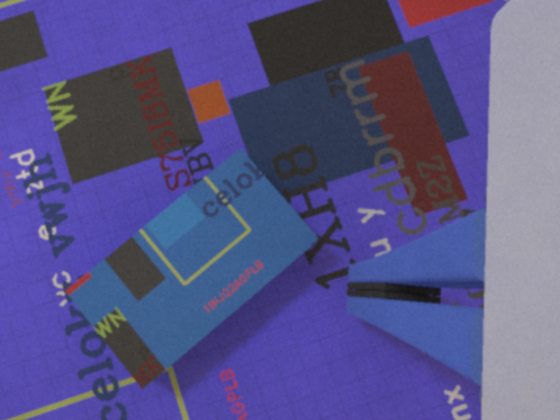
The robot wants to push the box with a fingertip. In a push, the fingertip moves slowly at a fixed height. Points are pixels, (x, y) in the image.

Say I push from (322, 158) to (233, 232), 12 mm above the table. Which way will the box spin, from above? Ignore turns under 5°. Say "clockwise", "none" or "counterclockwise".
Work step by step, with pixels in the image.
In the image, it goes mostly left.
The center of mass is at (193, 266).
The push's line passes through the center of mass.
Pushing left, through the center of mass, slides it with almost no turn.
Answer: none
